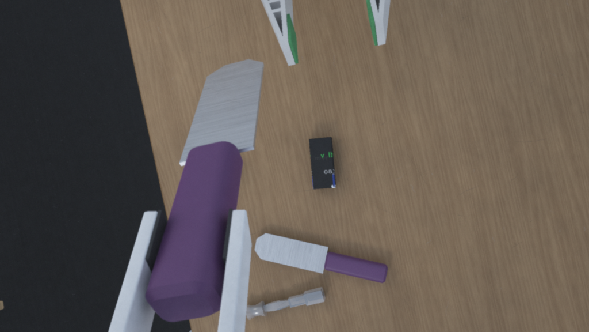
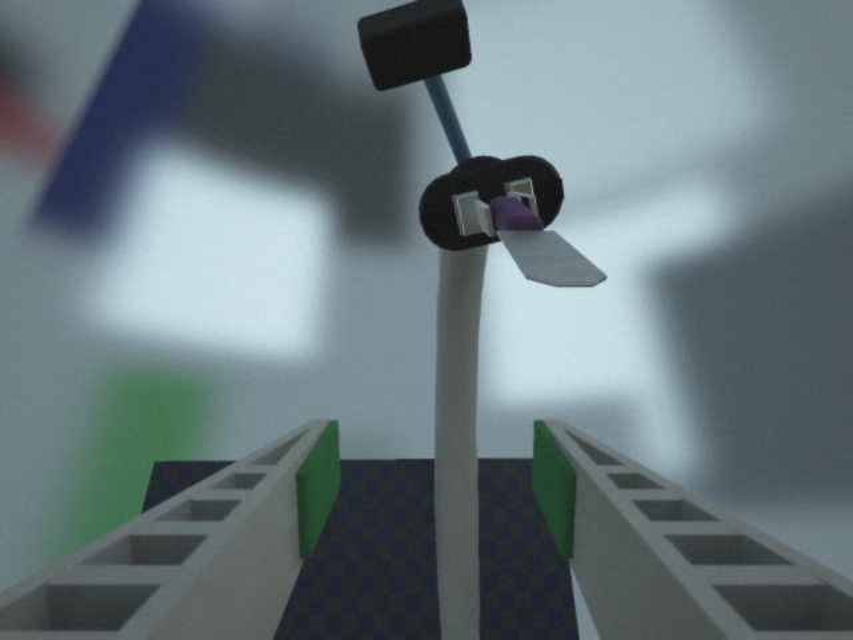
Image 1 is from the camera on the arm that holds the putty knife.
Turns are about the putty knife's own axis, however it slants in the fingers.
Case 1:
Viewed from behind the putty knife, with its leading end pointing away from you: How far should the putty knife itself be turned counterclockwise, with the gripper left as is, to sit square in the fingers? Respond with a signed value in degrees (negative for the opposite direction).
-14
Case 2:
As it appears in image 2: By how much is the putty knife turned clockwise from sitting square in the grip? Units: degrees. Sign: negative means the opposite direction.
+14
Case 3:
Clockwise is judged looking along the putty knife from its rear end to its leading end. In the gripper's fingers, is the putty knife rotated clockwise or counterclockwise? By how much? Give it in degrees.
14° counterclockwise
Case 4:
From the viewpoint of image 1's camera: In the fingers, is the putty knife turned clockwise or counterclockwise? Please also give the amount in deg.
14° counterclockwise
